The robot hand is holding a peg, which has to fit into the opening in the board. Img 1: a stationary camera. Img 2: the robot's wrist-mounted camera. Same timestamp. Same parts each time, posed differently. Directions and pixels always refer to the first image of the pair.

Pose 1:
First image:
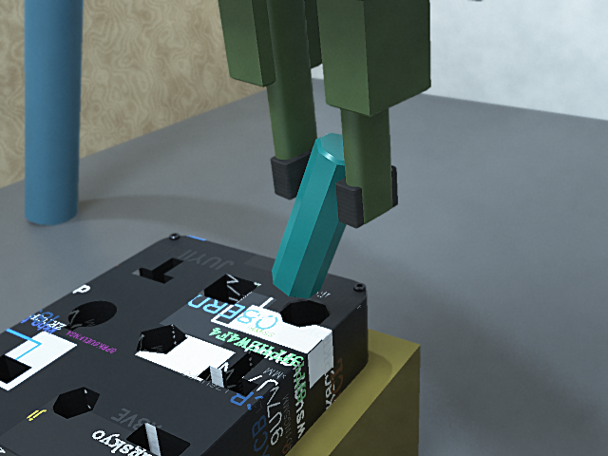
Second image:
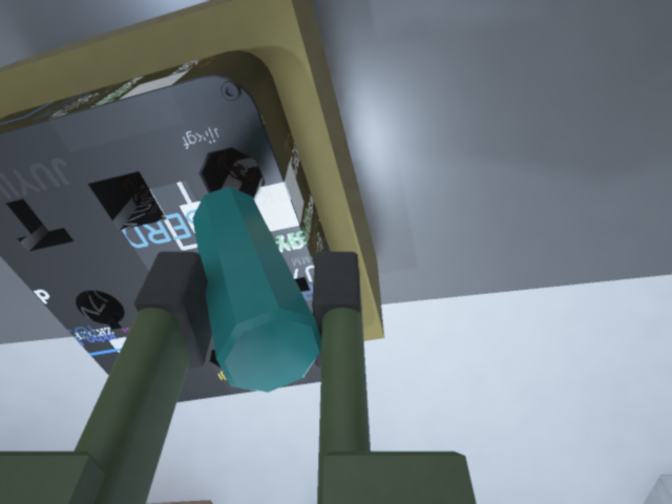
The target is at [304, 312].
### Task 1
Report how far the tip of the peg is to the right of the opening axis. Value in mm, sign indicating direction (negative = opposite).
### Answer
-3
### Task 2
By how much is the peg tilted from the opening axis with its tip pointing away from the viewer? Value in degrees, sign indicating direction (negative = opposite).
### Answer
13
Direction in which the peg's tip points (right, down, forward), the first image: [-0.27, 0.76, 0.59]

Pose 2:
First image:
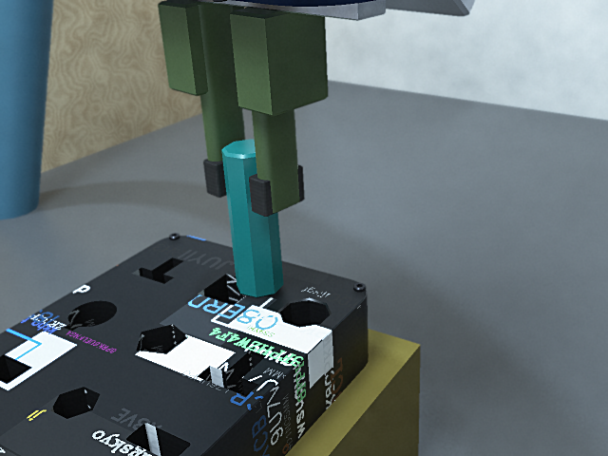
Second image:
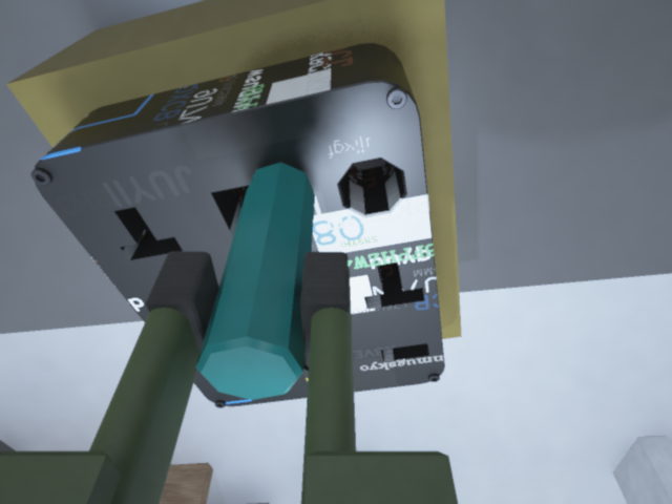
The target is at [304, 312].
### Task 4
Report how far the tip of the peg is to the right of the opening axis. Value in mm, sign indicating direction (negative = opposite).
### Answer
-17
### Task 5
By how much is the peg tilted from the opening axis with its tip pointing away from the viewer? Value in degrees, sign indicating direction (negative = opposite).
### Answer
0
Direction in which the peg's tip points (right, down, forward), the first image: [0.06, 0.90, 0.44]

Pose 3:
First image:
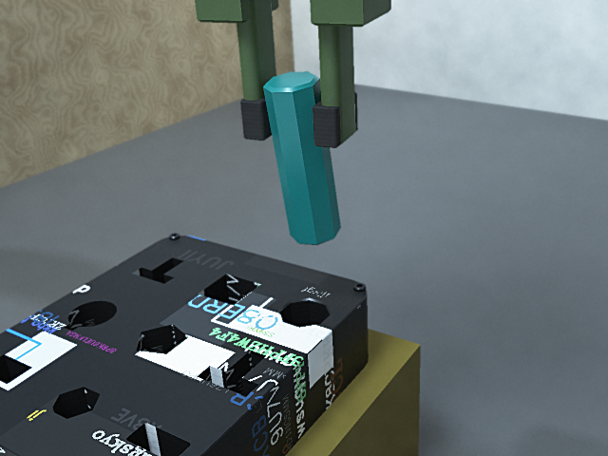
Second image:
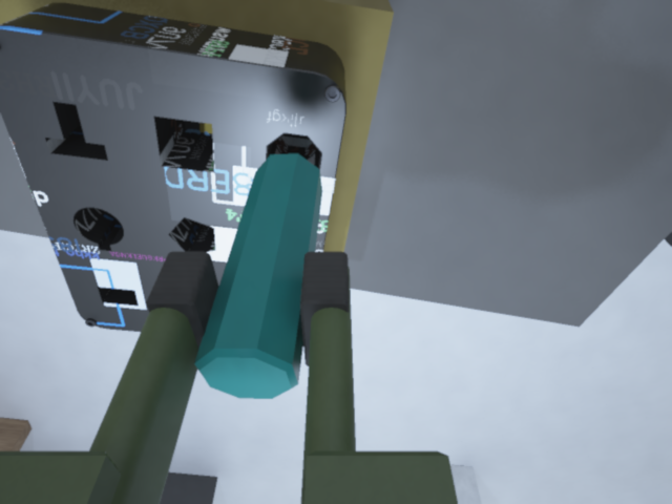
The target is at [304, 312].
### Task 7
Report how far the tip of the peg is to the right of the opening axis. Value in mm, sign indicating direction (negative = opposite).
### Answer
6
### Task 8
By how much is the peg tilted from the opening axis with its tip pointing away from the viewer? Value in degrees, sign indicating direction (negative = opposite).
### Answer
3
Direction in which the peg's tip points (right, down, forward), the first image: [0.15, 0.86, 0.49]

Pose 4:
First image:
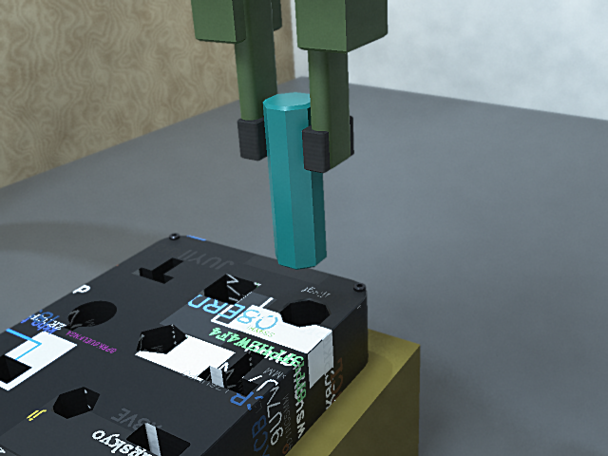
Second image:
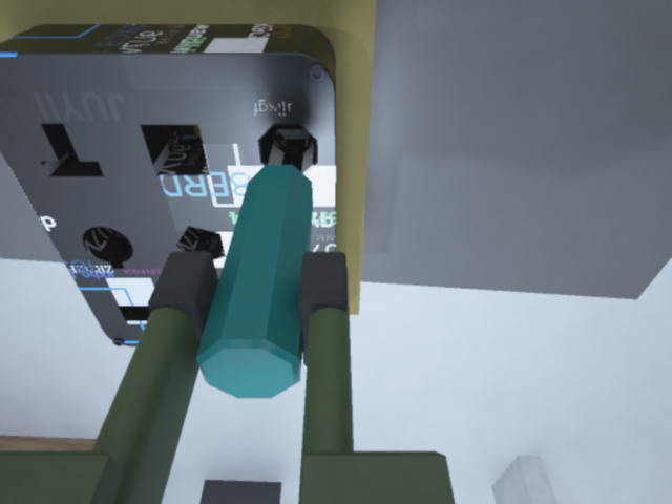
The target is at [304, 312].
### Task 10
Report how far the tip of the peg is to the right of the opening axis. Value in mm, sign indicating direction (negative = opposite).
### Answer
0
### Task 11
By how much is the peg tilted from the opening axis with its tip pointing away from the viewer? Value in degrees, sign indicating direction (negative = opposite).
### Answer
0
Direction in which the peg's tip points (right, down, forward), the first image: [0.06, 0.90, 0.44]

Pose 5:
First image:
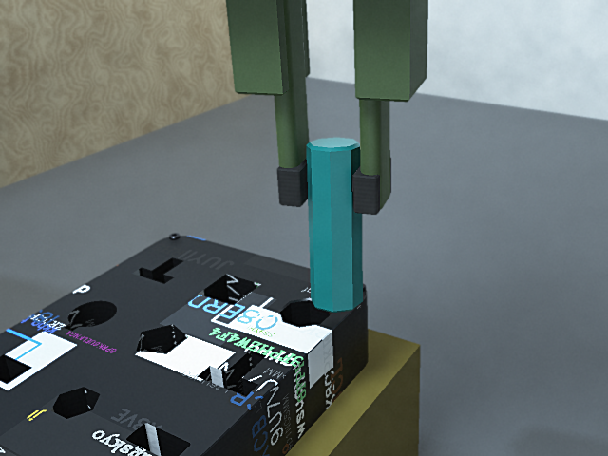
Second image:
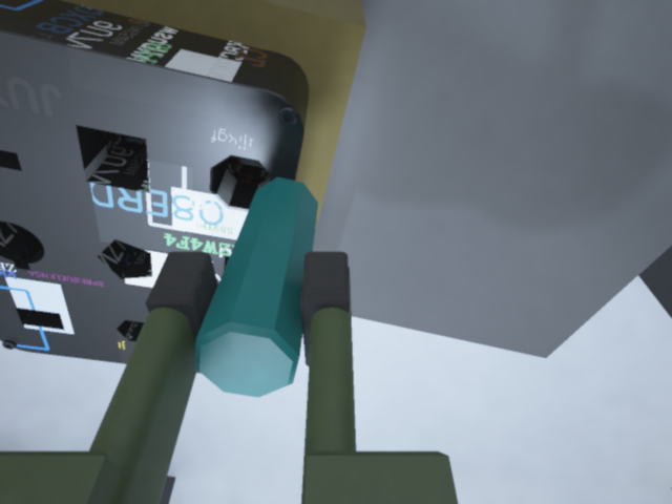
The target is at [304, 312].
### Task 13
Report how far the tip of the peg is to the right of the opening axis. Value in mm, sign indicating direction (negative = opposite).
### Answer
13
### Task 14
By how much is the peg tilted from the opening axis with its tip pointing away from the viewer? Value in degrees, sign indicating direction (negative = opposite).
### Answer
-7
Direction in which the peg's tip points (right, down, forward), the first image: [0.03, 0.95, 0.32]
